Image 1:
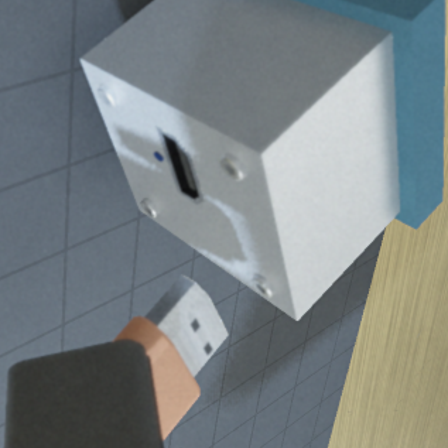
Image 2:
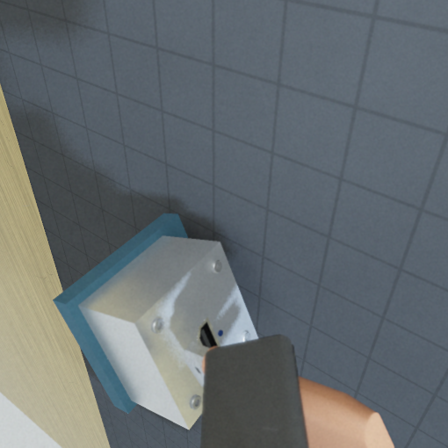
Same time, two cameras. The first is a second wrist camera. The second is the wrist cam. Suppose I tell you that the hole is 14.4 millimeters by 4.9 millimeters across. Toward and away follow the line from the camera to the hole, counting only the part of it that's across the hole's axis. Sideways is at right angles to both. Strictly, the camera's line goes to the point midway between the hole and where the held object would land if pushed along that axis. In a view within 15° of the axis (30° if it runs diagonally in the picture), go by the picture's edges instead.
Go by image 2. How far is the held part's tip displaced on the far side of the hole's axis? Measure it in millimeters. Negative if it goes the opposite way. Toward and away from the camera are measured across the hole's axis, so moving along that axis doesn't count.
-16.3
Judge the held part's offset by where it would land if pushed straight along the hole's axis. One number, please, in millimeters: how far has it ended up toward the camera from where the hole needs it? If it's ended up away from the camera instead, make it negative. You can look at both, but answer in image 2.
+16.3 mm
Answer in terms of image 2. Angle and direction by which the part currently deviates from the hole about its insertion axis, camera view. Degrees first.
6° counterclockwise
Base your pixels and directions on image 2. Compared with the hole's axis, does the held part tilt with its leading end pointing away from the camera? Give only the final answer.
yes
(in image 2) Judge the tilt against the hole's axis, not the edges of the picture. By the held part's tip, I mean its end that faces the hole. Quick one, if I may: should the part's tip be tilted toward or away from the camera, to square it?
Toward
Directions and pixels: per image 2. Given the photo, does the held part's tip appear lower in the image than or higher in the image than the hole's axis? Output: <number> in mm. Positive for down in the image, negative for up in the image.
+6.4
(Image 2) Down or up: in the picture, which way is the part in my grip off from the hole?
down
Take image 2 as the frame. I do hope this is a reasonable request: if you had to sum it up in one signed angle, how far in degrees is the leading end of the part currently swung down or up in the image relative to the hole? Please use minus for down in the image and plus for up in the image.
+2°
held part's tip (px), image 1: [208, 308]
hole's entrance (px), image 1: [182, 169]
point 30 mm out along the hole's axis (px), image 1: [42, 296]
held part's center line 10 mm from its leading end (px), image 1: [165, 359]
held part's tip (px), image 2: [198, 366]
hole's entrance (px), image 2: [209, 344]
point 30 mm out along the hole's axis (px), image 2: [292, 370]
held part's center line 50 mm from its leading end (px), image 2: [376, 443]
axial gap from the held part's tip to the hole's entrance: 12.5 mm
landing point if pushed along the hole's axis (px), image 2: [166, 354]
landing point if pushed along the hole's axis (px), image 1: [263, 253]
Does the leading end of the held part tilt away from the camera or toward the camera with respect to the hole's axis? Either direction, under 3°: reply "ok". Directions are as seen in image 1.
ok
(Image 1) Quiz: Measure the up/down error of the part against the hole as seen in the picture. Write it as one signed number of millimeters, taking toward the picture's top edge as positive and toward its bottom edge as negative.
-17.5 mm
